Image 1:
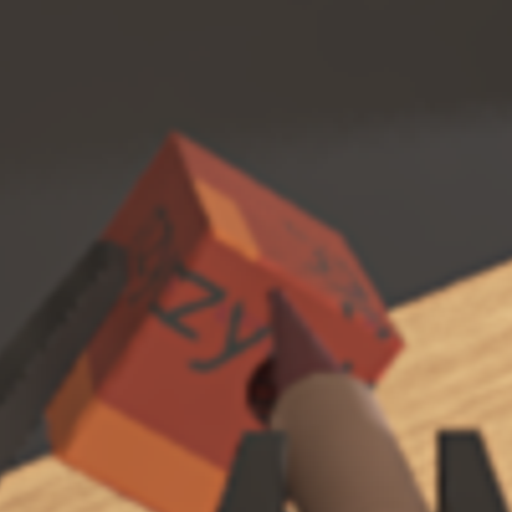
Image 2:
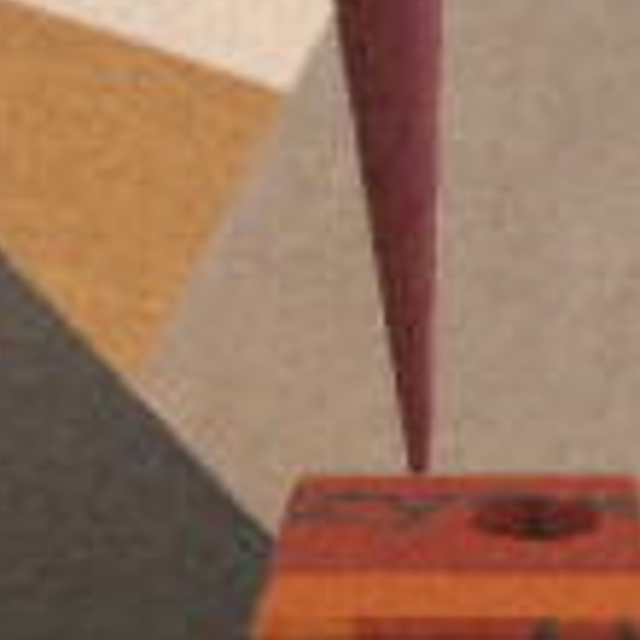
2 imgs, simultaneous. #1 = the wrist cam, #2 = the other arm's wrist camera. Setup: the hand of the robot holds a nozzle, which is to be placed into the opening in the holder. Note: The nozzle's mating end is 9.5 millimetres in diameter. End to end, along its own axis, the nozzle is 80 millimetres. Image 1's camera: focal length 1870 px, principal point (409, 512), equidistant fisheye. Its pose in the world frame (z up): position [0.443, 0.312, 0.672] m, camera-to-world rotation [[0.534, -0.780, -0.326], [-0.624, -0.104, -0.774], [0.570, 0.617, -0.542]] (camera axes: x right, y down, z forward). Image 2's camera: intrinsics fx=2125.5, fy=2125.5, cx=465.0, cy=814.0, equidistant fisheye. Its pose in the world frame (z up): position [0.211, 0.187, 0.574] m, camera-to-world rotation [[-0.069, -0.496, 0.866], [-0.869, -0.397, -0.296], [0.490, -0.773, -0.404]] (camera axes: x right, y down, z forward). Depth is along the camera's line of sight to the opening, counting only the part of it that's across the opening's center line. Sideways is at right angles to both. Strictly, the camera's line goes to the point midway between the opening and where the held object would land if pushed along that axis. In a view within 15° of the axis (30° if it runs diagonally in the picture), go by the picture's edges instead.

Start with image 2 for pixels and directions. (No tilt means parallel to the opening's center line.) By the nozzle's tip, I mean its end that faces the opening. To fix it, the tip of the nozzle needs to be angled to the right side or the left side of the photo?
It needs to be angled to the left side.
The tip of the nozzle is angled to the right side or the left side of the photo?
It is angled to the right side.
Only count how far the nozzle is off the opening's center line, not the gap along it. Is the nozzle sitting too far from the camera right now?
Yes
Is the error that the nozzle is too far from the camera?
Yes
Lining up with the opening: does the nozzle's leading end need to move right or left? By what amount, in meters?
0.0094 m right
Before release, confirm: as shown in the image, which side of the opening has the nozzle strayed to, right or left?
Left
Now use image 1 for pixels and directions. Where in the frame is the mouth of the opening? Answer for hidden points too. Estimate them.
(288, 392)
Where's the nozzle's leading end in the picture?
(274, 294)
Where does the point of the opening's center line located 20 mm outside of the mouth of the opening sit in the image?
(317, 457)
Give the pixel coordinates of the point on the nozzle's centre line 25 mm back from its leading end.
(301, 361)
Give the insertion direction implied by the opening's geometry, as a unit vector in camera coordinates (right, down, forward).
[-0.22, -0.44, 0.87]
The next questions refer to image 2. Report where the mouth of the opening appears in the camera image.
(533, 518)
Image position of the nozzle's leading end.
(420, 470)
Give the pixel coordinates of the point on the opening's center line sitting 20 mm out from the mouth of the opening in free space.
(535, 275)
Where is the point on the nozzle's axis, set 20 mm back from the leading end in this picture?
(404, 239)
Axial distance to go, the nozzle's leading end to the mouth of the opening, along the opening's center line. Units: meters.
0.0010 m
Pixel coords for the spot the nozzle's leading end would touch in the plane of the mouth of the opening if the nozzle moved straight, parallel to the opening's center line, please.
(420, 481)
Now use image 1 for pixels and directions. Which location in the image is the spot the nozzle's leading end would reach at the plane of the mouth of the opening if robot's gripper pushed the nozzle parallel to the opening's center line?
(273, 291)
